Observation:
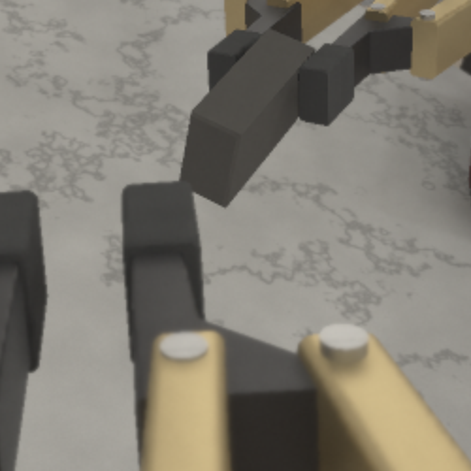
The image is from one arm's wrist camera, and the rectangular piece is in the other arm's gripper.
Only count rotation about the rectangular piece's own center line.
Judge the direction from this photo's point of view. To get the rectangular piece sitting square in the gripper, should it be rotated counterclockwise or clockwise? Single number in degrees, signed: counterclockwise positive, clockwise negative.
16.3
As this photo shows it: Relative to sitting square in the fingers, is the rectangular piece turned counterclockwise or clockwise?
clockwise
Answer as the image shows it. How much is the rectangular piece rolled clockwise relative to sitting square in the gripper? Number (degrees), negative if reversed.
16.3
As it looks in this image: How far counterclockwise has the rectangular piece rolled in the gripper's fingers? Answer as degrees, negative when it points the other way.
-16.3
